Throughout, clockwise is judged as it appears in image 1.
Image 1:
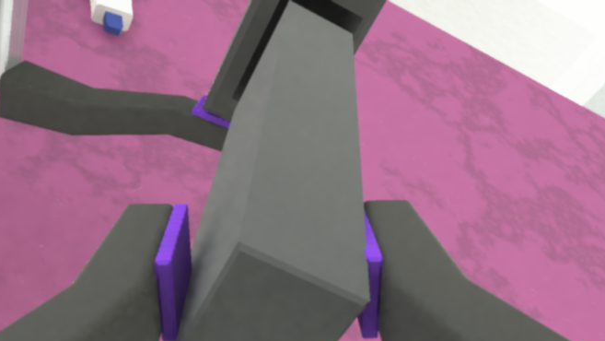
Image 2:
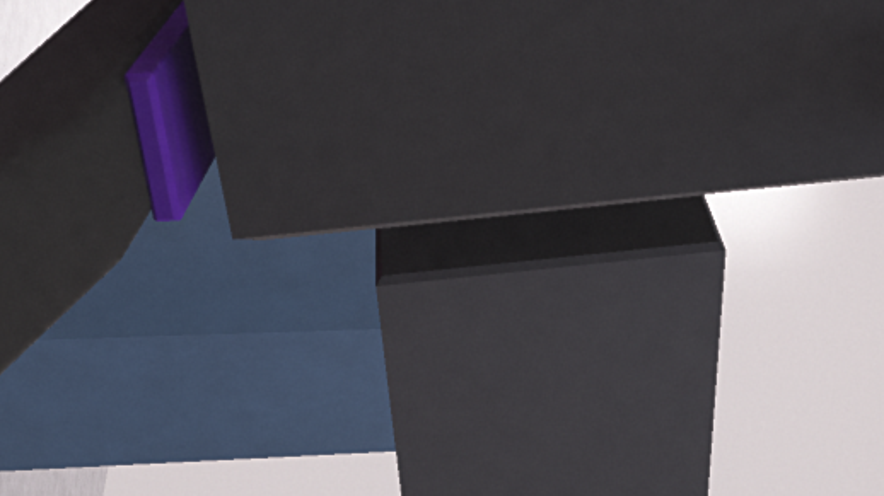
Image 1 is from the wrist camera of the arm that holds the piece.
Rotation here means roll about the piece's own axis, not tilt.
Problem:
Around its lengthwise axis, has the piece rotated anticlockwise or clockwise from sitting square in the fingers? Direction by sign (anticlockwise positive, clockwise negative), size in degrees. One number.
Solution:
-27.1
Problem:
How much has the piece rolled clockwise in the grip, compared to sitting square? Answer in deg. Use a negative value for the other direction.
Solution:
27.1
